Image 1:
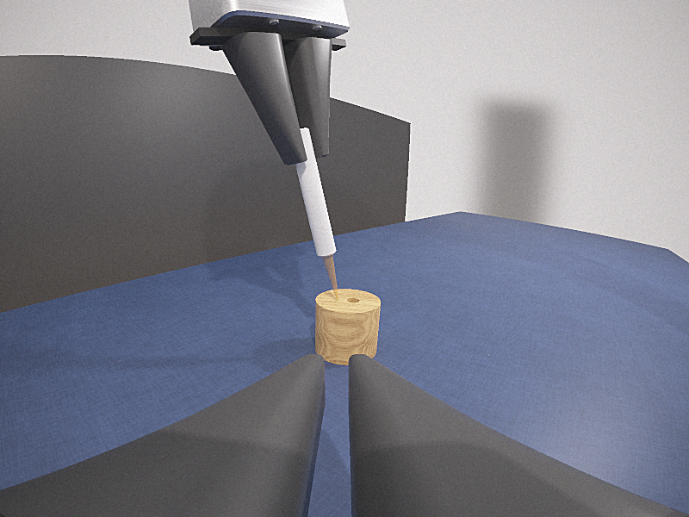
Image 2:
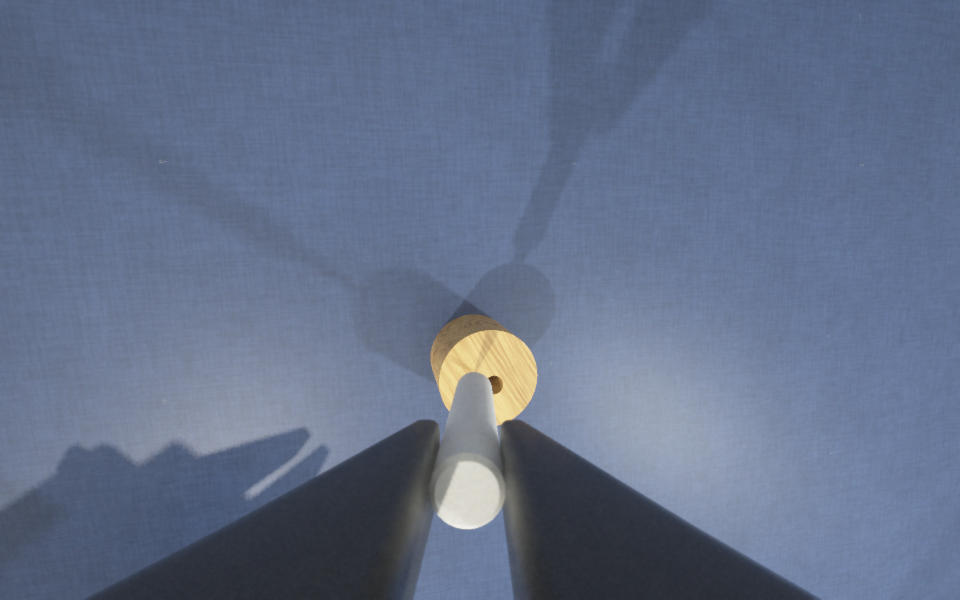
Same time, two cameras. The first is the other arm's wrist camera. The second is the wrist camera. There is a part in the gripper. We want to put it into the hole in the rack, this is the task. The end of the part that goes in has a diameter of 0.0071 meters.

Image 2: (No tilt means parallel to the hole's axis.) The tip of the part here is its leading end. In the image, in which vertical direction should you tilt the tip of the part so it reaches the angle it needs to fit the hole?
Up

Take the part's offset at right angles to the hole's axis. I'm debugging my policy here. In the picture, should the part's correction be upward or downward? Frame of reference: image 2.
Downward

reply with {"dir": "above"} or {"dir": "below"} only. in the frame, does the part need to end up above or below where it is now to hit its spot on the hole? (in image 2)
{"dir": "below"}

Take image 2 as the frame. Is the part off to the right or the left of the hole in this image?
The left

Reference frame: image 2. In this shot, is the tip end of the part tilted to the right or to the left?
It's tilted to the right.

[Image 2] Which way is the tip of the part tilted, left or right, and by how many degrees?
Right, 12 degrees
